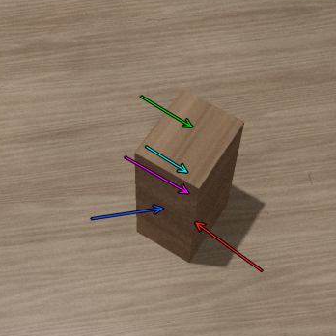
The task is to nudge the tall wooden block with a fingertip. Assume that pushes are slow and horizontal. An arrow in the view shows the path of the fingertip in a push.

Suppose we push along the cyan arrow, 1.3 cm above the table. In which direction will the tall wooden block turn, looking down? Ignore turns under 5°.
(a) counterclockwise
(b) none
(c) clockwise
c
